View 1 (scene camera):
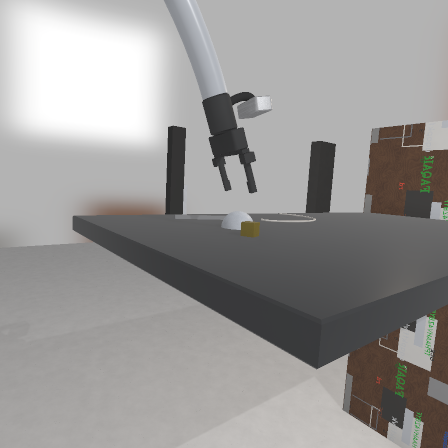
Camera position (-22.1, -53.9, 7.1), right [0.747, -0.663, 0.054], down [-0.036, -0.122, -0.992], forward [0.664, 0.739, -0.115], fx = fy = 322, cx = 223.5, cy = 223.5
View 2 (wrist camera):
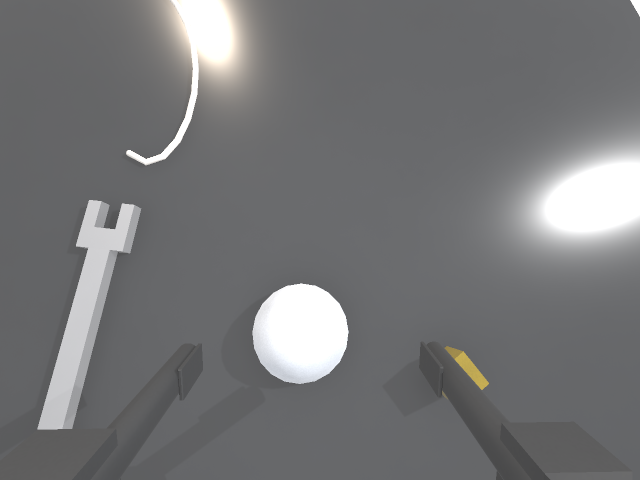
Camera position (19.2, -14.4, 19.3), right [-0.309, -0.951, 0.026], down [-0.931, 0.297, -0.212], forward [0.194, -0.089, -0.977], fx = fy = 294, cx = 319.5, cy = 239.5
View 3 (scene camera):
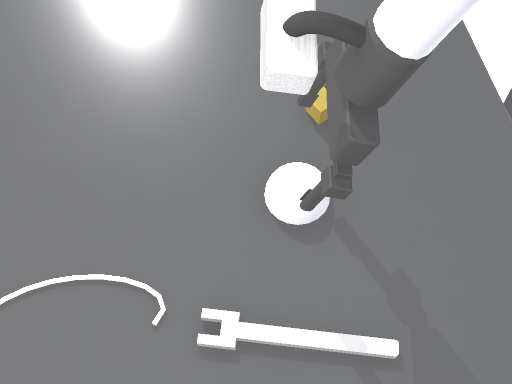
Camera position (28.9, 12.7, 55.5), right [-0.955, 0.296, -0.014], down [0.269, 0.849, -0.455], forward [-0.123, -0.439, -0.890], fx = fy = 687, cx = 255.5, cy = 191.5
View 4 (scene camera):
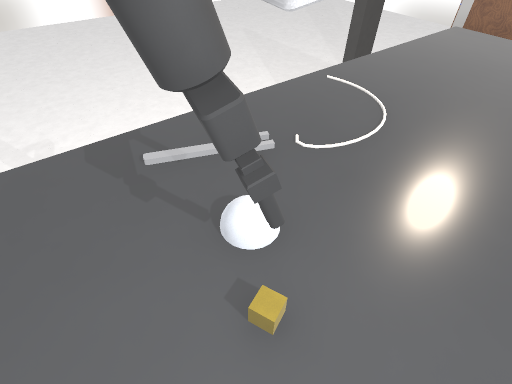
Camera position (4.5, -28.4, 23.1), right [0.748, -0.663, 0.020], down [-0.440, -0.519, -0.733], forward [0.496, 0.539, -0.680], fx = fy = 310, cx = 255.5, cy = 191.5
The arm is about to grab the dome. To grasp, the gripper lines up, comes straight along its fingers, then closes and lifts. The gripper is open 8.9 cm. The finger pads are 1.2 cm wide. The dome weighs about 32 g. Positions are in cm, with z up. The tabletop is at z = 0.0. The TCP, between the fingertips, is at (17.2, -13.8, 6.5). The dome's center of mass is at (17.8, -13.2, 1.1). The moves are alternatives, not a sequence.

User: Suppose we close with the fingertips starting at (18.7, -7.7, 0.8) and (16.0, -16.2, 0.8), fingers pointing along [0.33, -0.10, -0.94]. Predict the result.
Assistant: It's held firmly, and lifts cleanly.

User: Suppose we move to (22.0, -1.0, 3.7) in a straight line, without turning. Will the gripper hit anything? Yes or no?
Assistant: No

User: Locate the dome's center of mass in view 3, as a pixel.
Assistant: (297, 189)
